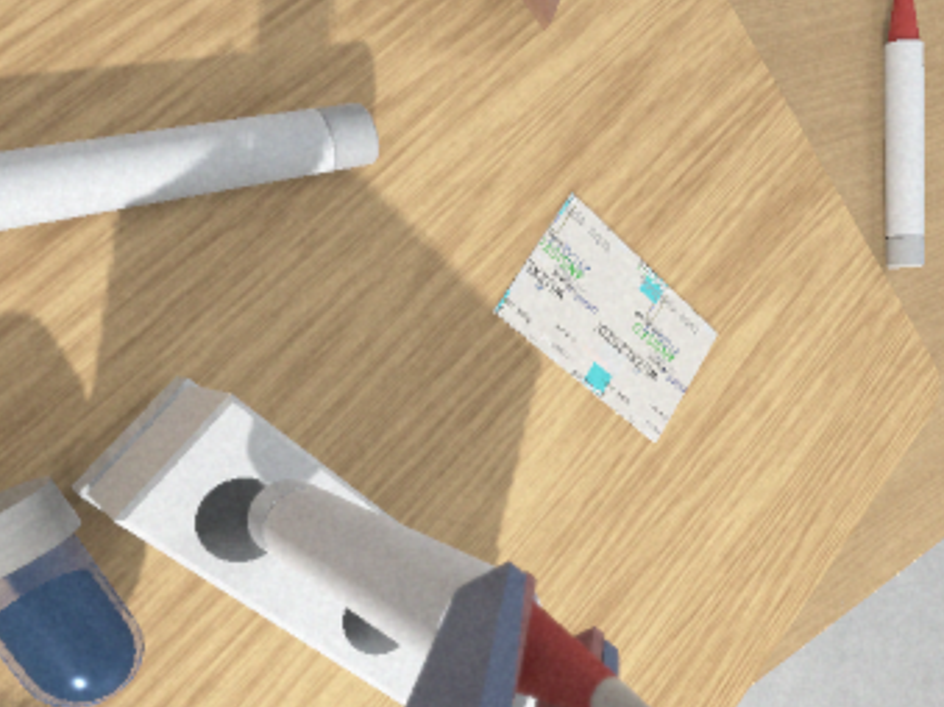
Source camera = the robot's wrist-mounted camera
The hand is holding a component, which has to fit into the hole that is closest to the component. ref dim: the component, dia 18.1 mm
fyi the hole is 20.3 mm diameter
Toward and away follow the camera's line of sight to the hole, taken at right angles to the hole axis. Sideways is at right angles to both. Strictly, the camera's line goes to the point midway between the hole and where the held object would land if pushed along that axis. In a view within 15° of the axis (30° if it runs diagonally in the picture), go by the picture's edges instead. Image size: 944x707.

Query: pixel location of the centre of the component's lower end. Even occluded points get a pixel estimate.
(287, 516)
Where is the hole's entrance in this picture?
(242, 519)
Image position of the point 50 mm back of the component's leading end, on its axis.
(367, 561)
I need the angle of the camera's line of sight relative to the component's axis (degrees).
20°
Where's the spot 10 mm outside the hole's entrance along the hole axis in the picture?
(253, 526)
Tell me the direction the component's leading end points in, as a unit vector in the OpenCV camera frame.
[-0.64, -0.11, 0.76]
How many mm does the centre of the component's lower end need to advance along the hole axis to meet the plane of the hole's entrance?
9.1 mm
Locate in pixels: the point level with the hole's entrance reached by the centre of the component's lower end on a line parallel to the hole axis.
(277, 510)
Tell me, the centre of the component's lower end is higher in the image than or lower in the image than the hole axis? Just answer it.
Higher
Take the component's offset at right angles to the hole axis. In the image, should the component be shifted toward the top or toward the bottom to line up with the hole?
Toward the bottom
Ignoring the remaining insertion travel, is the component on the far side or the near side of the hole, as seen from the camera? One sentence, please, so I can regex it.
It is on the far side.
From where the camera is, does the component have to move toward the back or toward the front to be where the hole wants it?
front
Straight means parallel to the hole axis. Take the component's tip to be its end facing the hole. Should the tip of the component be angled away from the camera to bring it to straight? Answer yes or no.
yes
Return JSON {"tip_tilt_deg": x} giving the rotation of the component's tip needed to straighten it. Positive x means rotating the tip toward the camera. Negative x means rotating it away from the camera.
{"tip_tilt_deg": -2}
